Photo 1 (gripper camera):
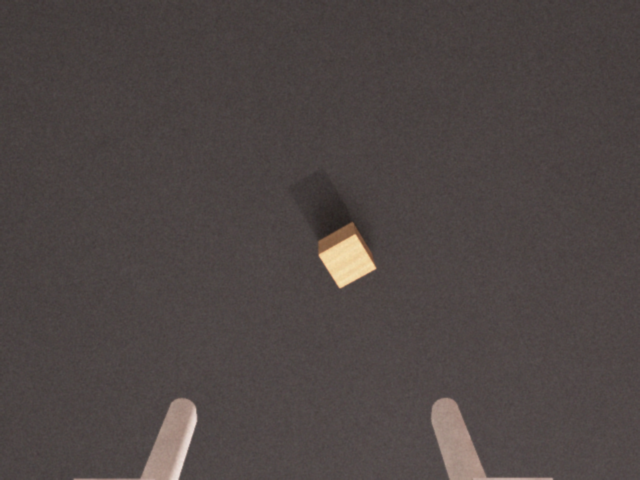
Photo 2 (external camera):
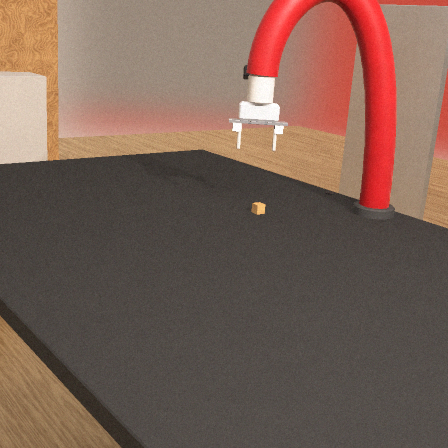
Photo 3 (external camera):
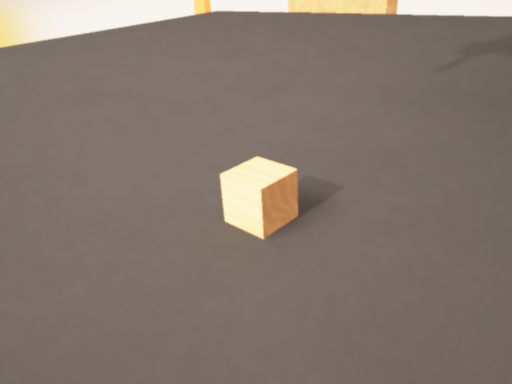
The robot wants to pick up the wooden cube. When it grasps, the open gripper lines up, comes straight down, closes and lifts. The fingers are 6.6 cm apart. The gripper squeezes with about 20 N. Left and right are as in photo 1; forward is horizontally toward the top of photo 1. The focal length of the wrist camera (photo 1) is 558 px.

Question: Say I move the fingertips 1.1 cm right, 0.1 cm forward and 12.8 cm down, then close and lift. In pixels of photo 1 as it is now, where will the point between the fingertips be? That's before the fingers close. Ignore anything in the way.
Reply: (337, 251)

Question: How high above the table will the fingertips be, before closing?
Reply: 0.7 cm

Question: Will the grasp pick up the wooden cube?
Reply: Yes

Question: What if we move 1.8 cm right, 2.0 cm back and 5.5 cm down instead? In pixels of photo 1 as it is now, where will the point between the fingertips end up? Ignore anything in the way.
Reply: (359, 366)

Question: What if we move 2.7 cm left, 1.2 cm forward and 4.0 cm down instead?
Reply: (234, 309)

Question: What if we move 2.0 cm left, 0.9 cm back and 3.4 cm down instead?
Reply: (256, 371)

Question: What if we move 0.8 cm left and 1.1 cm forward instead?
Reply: (285, 375)

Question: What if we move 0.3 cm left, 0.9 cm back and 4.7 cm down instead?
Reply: (307, 352)

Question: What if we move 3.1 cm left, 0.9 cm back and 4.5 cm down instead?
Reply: (230, 355)

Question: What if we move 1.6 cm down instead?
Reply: (314, 378)
